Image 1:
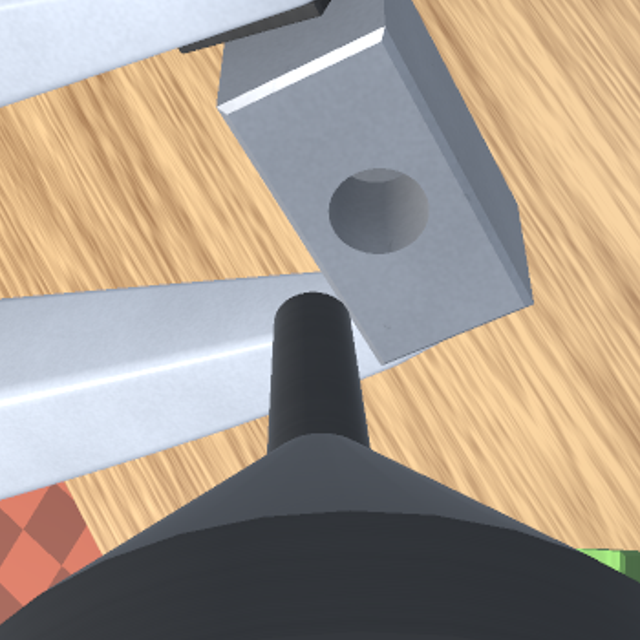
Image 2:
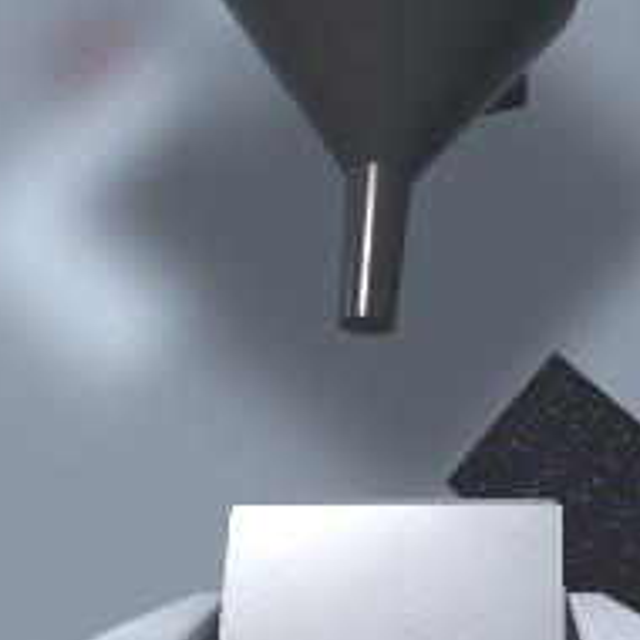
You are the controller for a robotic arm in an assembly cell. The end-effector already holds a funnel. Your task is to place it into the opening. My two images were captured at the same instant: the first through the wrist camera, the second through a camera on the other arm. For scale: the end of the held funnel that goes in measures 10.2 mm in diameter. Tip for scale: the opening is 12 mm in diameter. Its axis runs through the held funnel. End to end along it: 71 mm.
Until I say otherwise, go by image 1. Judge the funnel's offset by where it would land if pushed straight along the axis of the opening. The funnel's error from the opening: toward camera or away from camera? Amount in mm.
Toward camera, 2 mm.
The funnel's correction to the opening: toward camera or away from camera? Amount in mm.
Away from camera, 2 mm.
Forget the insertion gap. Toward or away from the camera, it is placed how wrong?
Too much toward the camera
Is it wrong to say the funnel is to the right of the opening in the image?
Yes
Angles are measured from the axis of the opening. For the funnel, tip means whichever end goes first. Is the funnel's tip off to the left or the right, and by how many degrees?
The left, 3°
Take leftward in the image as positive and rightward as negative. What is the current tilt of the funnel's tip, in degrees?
3°
